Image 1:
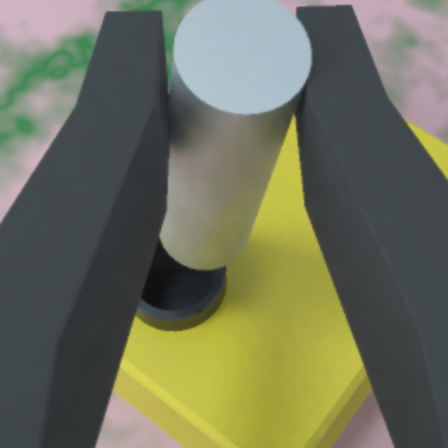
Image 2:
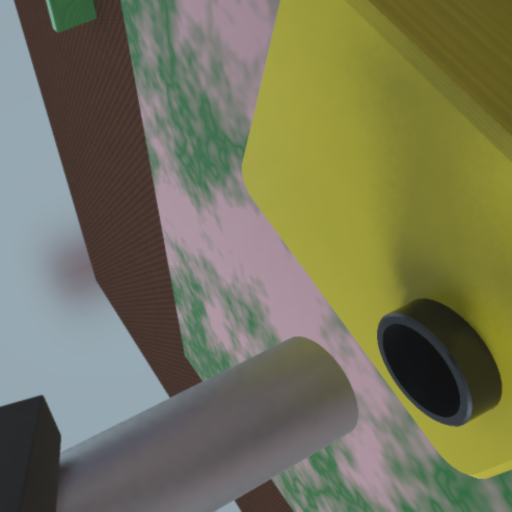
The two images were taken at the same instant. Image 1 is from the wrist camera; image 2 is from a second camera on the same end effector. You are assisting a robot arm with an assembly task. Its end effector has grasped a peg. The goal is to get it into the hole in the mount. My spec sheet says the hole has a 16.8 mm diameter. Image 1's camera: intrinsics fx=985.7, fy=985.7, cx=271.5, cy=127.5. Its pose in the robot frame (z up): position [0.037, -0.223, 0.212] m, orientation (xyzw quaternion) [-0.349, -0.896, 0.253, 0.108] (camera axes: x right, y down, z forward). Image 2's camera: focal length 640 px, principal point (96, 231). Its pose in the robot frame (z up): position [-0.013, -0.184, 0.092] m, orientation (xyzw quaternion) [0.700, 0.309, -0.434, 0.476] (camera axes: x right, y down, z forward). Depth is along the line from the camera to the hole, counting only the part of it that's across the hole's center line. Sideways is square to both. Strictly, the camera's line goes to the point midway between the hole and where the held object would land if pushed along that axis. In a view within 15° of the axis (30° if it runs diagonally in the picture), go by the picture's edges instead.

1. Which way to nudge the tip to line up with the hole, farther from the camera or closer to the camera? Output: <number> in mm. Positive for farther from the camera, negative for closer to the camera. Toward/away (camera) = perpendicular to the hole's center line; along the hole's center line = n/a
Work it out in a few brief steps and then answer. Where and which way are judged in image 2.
Image 2: tip at (317, 384), hole at (418, 369)
Image 1: tip at (204, 225), hole at (173, 269)
Let g be the gap along the axis, d the offset away from image 2's camera, and s the offset downward in image 2
s ≈ -5.1 mm
In image 2 it looks 13.9 mm out along the axis: 0.88 g + 0.47 d + 0.01 s = 13.9
In image 1 it looks 6.7 mm across the axis (right is positive): -0.57 d - 0.82 s = 6.7
Solving: g = 18.2 mm, d = -4.4 mm
Final answer: 4.4

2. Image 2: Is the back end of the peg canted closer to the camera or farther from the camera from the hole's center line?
Closer
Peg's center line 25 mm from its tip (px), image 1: (215, 174)
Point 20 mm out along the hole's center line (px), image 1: (165, 223)
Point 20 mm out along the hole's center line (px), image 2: (317, 423)
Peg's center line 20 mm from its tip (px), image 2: (213, 440)
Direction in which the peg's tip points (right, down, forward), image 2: [0.88, -0.33, 0.33]
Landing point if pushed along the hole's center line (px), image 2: (411, 335)
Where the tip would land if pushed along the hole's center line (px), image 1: (208, 266)
